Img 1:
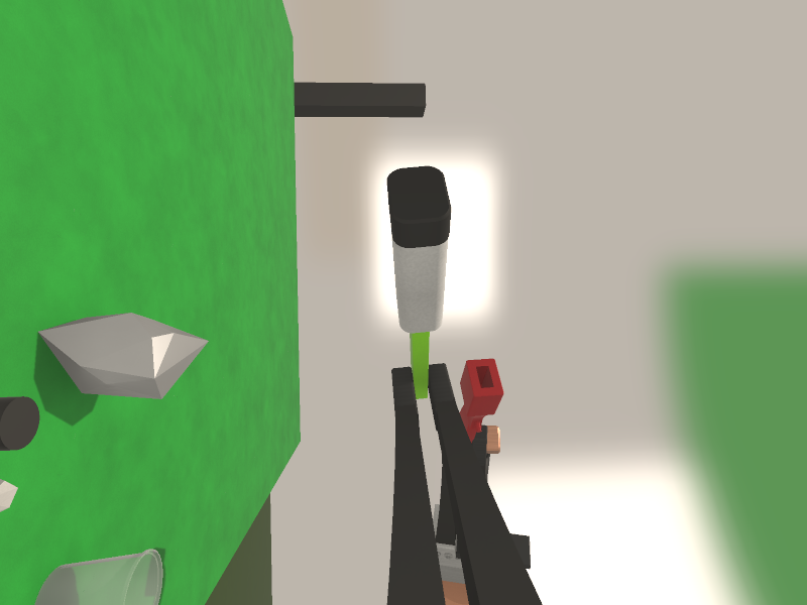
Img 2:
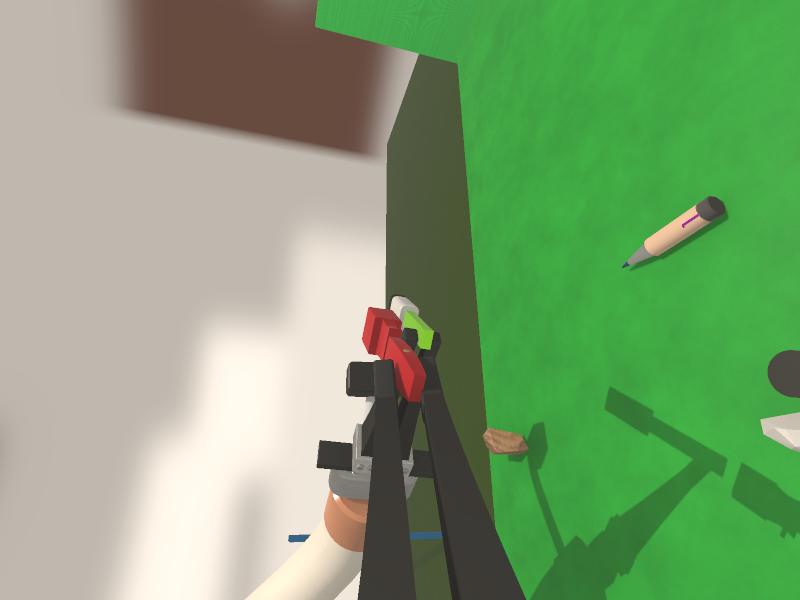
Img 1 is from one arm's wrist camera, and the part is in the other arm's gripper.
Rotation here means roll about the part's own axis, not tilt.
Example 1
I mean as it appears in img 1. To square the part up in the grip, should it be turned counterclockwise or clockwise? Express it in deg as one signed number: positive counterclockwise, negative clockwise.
-15.1
